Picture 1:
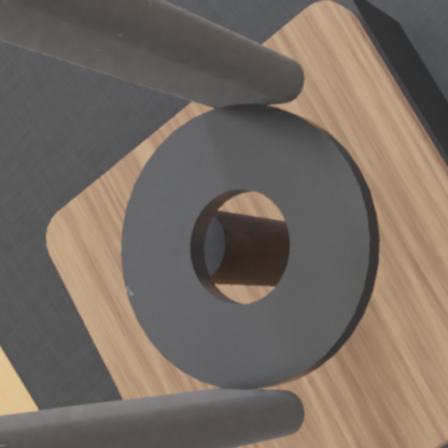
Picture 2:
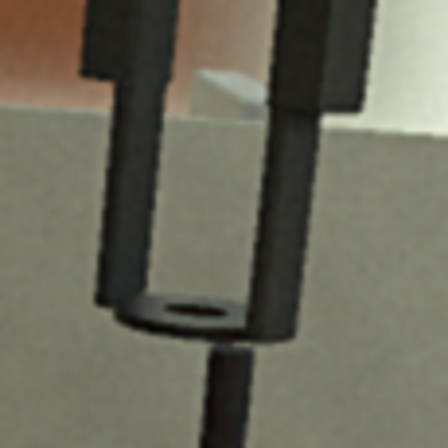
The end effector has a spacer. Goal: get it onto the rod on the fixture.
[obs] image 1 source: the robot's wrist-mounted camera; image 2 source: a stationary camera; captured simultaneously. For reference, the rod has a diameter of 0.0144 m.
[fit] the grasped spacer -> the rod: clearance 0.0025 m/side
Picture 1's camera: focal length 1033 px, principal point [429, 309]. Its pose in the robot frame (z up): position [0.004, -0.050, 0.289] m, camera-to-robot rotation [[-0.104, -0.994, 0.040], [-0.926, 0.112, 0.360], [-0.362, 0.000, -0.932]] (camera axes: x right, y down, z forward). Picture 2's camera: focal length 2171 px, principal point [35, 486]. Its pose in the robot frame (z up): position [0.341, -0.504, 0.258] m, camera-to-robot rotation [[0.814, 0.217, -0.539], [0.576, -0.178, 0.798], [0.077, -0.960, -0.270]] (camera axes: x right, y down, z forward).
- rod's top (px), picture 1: [192, 244]
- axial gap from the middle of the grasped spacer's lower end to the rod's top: 8.8 mm
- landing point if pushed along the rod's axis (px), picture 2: [191, 354]
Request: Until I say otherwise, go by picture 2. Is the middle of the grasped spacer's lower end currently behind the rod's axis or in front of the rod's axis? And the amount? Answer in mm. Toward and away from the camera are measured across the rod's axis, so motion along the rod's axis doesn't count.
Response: in front, 13.8 mm
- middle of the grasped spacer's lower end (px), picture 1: [252, 248]
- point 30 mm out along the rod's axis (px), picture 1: [83, 234]
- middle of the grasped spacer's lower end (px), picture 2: [194, 324]
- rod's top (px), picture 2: [232, 348]
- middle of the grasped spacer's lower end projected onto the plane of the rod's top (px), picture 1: [277, 250]
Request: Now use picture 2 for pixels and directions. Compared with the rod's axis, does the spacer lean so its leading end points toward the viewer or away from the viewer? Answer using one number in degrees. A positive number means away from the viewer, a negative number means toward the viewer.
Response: 0
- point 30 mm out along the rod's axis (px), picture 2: [242, 249]
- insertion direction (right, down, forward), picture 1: [0.36, 0.00, 0.93]
